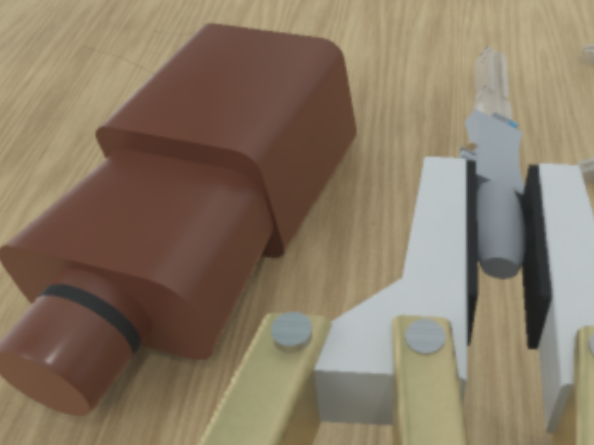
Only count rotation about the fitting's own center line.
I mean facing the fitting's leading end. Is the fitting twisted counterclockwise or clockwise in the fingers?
Counterclockwise
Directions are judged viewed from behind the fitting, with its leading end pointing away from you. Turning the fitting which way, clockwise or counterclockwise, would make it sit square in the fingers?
Counterclockwise
